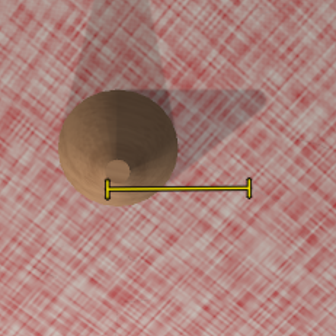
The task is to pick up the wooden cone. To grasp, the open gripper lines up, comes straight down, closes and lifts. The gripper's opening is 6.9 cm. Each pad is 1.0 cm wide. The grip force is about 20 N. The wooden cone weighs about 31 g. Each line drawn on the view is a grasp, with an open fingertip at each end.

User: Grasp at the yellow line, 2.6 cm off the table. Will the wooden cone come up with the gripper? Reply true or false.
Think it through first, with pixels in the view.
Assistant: Open fingertips: (107, 189) and (249, 188)
Way in: a finger hits the wooden cone at (106, 184).
Answer: false
